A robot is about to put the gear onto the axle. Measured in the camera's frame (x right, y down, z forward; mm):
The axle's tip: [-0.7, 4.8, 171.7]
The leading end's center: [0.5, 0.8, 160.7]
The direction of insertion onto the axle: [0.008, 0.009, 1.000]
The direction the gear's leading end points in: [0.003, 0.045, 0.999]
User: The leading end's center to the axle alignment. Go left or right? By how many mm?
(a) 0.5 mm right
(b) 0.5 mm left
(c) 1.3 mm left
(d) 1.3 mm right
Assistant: c
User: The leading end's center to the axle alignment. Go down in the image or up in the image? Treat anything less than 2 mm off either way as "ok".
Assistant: Down
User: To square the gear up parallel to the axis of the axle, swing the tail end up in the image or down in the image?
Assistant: Down
